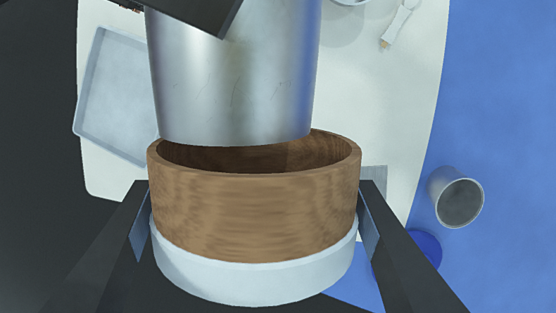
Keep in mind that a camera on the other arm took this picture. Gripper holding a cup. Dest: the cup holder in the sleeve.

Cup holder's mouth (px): x=254, y=142
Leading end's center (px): x=234, y=128
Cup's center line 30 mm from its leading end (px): x=233, y=36
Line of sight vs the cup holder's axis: 76°
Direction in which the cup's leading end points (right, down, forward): [0.01, 0.96, 0.27]
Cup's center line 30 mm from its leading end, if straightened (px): x=233, y=36
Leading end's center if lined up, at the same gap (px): x=254, y=130
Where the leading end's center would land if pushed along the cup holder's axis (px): x=234, y=140
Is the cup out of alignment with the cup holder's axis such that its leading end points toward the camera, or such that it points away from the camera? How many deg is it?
Toward, 1°
